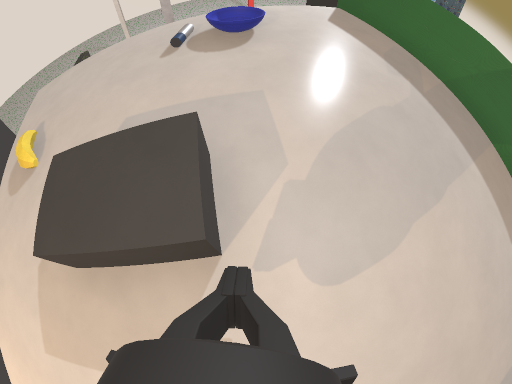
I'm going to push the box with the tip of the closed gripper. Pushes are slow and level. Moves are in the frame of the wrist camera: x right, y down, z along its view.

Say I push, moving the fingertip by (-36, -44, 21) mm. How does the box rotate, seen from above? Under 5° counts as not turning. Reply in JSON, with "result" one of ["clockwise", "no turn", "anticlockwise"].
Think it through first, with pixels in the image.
The push goes from (238, 283) to (186, 206).
In the image, it goes mostly up.
The center of mass is at (119, 200).
The push's line passes right of the center of mass.
Pushing up, right of the center of mass, turns it counterclockwise.
Answer: {"result": "anticlockwise"}

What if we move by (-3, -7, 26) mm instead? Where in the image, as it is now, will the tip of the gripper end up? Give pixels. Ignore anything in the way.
(237, 258)

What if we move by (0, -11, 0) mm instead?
(237, 266)
